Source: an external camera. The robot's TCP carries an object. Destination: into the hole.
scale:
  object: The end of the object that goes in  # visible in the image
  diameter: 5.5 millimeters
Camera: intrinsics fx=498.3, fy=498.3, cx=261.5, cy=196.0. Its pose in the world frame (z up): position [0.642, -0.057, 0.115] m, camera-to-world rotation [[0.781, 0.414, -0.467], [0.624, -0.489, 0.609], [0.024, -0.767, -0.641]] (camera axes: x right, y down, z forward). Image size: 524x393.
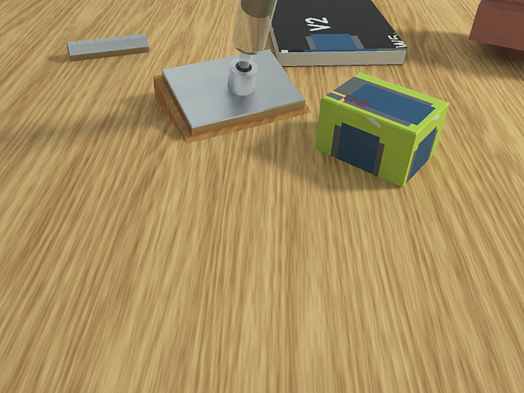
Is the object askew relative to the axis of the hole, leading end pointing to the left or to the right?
left

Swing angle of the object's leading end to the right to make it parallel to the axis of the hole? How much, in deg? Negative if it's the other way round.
3

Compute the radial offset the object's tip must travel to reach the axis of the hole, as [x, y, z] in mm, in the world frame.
[-0.6, 1.1, 0.3]

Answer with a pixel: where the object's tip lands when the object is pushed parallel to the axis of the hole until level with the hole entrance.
(243, 68)

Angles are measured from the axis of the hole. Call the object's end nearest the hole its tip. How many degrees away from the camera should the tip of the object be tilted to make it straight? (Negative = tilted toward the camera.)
-8°

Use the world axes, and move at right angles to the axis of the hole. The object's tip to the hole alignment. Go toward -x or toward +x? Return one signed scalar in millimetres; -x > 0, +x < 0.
0.6

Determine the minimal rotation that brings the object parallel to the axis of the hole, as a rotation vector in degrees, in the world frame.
[-5, -7, 0]

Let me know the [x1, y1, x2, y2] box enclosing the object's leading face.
[238, 60, 248, 68]

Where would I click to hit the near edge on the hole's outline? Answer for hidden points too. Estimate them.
(242, 72)

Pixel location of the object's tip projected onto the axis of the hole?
(244, 62)

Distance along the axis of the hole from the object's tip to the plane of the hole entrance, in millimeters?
2.2 mm

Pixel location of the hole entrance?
(243, 66)

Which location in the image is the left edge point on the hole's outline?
(235, 65)

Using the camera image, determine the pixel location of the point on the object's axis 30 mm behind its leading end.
(256, 8)

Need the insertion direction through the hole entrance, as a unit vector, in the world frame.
[-0.25, 0.11, -0.96]

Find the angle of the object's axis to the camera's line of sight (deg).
43 deg

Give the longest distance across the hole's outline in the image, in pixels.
17 px

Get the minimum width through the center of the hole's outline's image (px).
11 px

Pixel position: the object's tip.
(243, 64)
